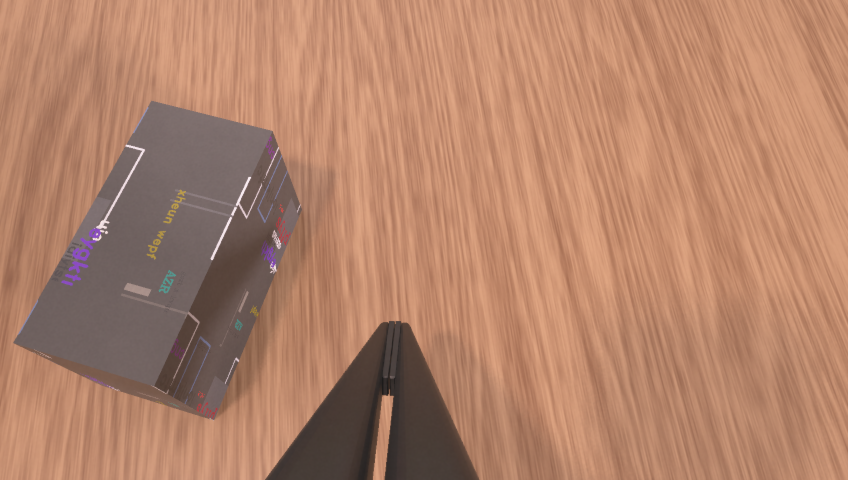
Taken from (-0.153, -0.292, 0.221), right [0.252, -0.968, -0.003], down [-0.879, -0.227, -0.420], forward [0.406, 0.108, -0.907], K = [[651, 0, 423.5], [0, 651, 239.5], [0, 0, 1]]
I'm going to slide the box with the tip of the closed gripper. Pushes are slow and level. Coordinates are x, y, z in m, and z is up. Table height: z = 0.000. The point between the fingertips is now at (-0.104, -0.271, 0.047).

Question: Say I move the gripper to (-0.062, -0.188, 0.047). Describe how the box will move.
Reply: It slides, and turns counterclockwise by about 35° (seen from above).
